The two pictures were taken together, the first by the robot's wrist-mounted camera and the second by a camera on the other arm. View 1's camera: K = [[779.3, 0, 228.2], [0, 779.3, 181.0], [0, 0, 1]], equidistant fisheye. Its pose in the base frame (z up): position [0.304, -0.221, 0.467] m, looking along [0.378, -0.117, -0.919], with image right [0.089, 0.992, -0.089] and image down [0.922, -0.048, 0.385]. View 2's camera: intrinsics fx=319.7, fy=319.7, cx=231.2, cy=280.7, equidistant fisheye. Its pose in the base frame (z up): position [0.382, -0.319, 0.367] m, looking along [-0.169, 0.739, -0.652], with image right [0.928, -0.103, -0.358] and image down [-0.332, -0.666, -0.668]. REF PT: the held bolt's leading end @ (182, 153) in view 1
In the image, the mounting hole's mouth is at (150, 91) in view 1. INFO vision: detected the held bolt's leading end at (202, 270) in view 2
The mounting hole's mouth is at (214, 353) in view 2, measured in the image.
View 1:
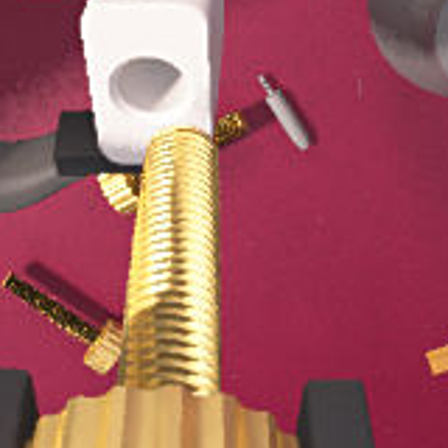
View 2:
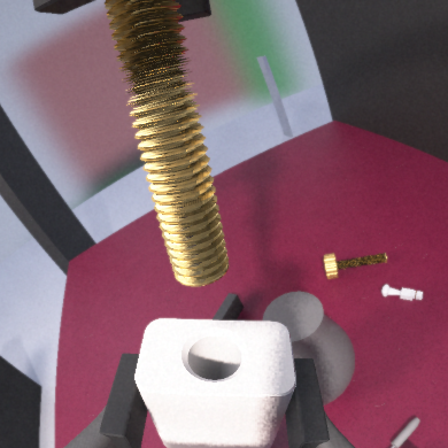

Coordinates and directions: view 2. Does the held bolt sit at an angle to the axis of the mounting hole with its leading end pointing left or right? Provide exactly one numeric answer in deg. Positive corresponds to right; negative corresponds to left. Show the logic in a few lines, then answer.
Leading end at (202, 270)
50 mm back along its center line: (159, 87)
If it were straight, that would be at (197, 83)
The difference has a component of 39.3 px left
At about 4.74 px/mm, that's 39.3 / 4.74 = 8.3 mm
Its back end leans asin(8.3 / 50) = 10° that way, so its leading end points right
Answer: 10

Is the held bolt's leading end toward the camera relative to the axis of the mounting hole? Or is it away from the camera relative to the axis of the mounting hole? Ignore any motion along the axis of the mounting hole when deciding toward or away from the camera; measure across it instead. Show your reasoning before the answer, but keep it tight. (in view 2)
View 2: leading end at (202, 270), mounting hole at (214, 353)
View 1: leading end at (182, 153), mounting hole at (150, 91)
Let g be the gap along the axis, d the offset away from view 2's camera, and s the offset to the right in view 2
s ≈ -2.7 mm
In view 2 it looks 23.2 mm out along the axis: 0.58 g + 0.82 d + 0.02 s = 23.2
In view 1 it looks 11.8 mm out along the axis: 0.64 g - 0.24 d + 0.74 s = 11.8
Solving: g = 25.4 mm, d = 10.4 mm
Answer: away

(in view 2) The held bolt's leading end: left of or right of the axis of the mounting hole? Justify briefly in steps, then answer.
Leading end at (202, 270), mounting hole at (214, 353)
Gap along the axis ≈ 25.6 mm
Pushed straight in, it lands at (205, 328)
Its miss has a component of 8.4 px left
Scale that way ≈ 3.06 px/mm
Offset = 8.4 / 3.06 = 2.7 mm
Answer: left

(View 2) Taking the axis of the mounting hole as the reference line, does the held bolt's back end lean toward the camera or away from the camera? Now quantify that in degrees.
away, 5°
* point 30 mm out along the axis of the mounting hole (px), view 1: (133, 178)
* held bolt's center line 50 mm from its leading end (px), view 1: (172, 323)
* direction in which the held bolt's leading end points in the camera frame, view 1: [-0.01, -0.58, 0.82]
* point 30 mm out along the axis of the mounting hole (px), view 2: (213, 283)
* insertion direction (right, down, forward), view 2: [-0.03, 0.74, 0.67]
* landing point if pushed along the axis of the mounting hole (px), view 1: (192, 79)
